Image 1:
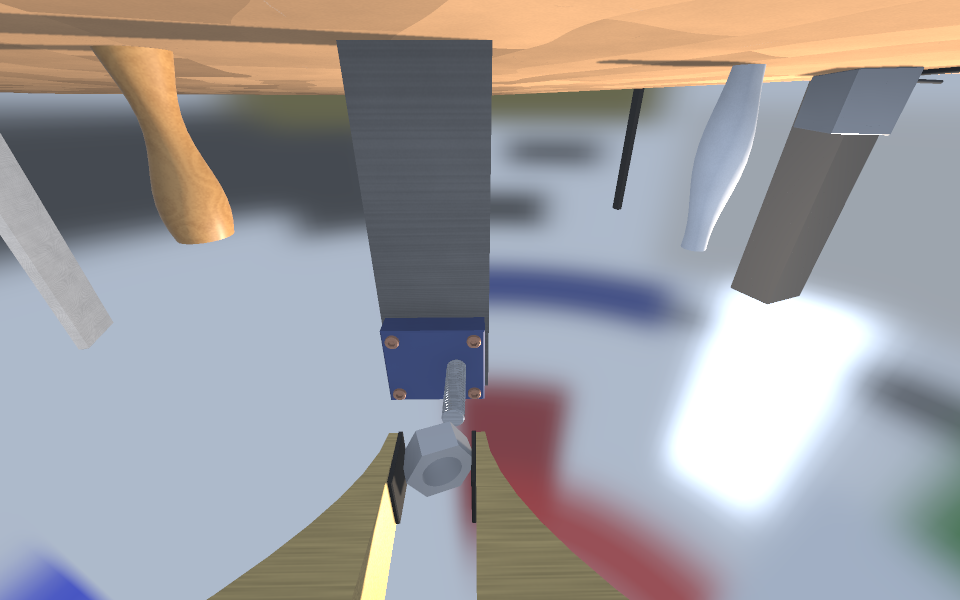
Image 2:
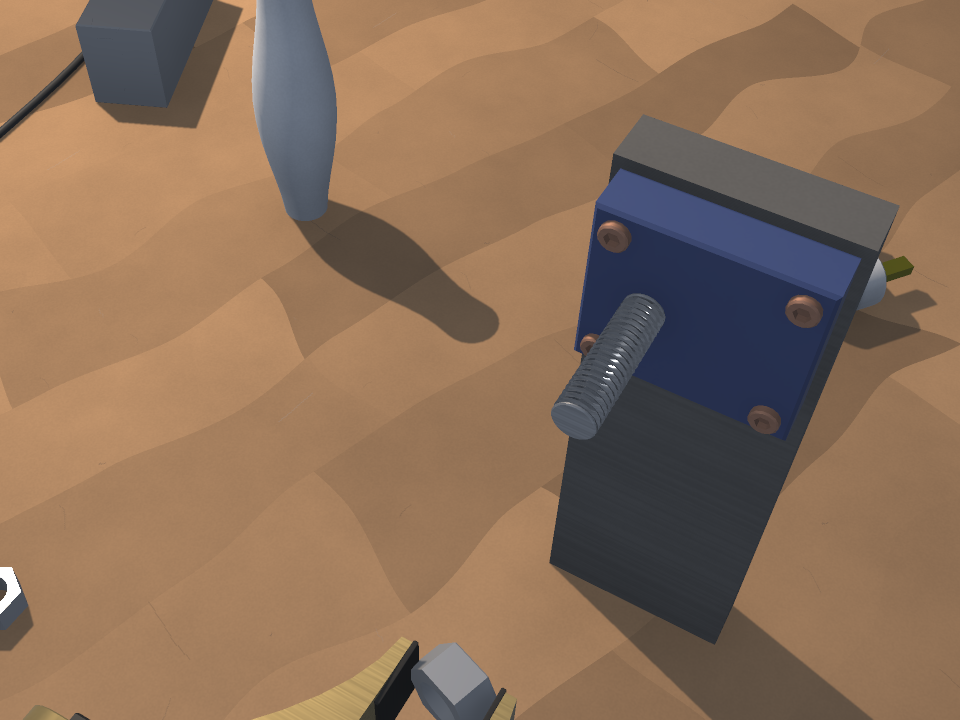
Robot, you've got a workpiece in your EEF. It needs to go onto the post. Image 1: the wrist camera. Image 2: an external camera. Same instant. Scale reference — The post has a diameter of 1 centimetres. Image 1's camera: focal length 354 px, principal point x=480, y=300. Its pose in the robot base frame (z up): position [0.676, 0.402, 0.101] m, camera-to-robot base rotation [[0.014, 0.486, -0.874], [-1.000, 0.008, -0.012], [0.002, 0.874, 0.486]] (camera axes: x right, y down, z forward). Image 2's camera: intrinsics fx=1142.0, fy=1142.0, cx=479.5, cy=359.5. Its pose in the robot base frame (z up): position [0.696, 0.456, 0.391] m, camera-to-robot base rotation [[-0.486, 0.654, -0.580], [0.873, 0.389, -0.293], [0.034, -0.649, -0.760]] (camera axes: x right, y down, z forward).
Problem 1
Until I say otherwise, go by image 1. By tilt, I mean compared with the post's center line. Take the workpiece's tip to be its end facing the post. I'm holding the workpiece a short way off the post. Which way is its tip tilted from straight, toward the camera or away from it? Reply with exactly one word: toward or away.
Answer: away
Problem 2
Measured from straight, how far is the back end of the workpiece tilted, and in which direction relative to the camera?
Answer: 3°, toward the camera
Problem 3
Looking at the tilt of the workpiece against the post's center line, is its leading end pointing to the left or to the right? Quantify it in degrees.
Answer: 19 degrees left
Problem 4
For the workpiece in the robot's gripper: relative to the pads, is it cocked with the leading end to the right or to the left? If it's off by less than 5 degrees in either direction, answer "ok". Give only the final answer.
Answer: Left
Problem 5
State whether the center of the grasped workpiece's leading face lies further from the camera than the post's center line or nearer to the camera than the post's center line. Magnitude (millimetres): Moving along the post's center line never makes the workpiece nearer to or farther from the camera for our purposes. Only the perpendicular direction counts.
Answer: 34 mm nearer
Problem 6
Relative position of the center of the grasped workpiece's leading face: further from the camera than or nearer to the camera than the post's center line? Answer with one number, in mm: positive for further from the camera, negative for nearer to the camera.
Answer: -34
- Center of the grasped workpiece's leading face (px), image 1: x=434, y=445
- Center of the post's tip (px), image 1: x=453, y=419
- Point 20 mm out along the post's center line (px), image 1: x=450, y=460
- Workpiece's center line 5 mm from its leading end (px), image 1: x=439, y=460
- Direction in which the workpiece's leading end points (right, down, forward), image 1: [-0.34, -0.44, 0.83]
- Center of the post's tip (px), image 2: x=572, y=422
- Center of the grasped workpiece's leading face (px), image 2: x=471, y=676
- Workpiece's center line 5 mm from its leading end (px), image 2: x=451, y=693
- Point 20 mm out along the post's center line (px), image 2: x=524, y=498
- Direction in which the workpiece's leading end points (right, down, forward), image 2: [0.75, -0.50, 0.44]
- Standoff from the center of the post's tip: 40 mm
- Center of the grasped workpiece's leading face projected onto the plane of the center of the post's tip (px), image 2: x=564, y=522
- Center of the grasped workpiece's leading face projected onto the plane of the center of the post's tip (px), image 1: x=445, y=355
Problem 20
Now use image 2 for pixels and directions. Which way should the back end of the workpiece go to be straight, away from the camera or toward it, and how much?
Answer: Toward the camera, 5 degrees.
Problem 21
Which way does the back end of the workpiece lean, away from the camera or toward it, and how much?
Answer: Away from the camera, 5 degrees.
